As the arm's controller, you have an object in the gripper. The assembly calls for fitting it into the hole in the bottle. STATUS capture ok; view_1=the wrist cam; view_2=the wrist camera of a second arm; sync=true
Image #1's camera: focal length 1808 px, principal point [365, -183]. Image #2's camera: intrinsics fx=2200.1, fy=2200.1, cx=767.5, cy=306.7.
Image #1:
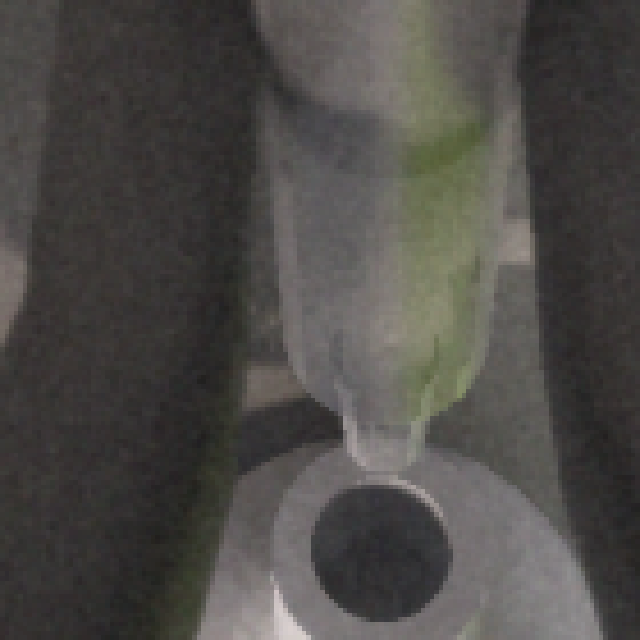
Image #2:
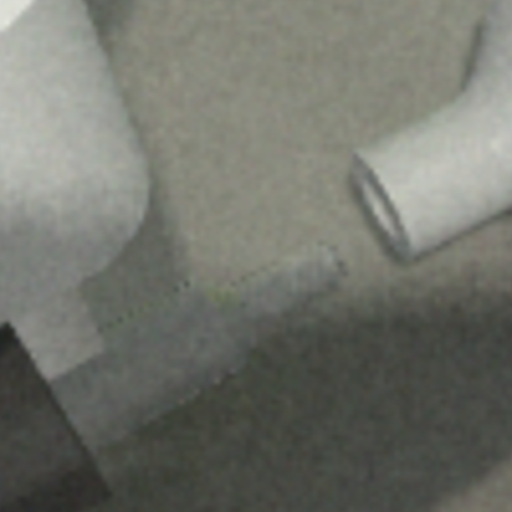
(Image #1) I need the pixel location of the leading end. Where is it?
[385, 434]
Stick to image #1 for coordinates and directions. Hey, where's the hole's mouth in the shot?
[381, 547]
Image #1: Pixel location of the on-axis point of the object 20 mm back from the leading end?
[387, 272]
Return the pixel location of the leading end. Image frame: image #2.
[336, 257]
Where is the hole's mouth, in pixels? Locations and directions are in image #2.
[380, 206]
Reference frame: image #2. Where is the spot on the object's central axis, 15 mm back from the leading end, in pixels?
[210, 327]
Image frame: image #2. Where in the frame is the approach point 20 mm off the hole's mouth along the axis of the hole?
[210, 295]
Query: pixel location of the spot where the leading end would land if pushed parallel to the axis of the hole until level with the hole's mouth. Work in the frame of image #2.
[386, 231]
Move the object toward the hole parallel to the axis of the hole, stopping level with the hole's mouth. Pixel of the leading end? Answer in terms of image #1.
[382, 473]
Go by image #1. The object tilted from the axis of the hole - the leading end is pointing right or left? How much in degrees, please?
Right, 1°
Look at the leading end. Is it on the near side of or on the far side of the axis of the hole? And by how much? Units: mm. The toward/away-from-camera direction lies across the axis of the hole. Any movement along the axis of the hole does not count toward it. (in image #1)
Far side, 4.3 mm
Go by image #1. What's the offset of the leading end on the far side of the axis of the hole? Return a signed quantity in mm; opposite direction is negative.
4.3
